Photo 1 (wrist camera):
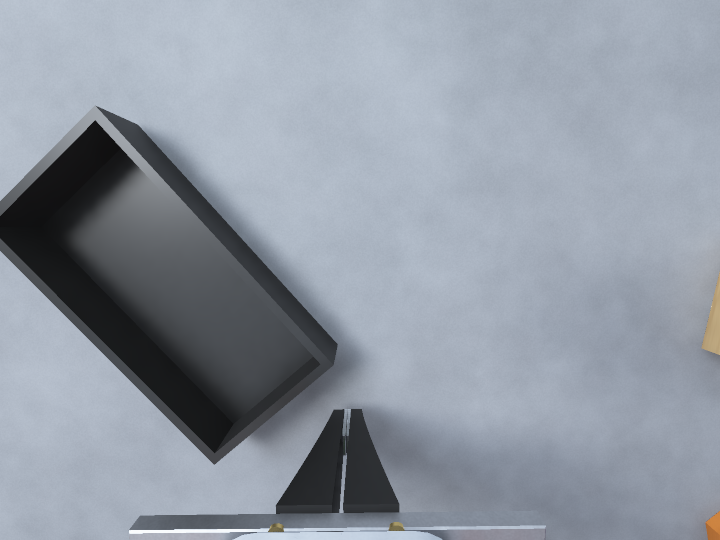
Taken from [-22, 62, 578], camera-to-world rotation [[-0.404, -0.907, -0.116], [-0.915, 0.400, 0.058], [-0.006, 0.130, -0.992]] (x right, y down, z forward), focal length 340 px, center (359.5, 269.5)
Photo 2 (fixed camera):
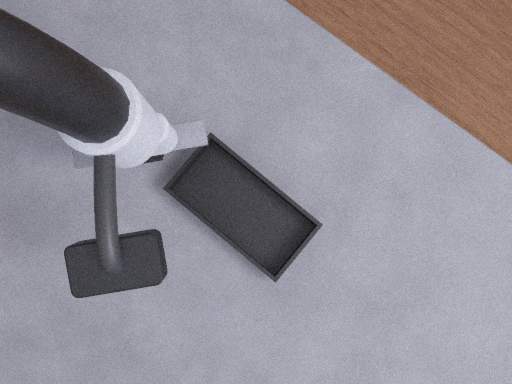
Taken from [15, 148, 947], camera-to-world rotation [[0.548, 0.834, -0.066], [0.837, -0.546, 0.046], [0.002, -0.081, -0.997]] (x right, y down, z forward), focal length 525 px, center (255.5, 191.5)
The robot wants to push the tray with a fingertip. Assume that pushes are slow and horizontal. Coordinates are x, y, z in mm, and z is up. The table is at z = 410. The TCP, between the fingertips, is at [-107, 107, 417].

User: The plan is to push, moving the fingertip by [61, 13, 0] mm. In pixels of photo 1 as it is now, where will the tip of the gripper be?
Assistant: [272, 319]

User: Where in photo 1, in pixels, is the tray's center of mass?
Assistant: [180, 289]

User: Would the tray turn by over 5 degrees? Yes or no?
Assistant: Yes
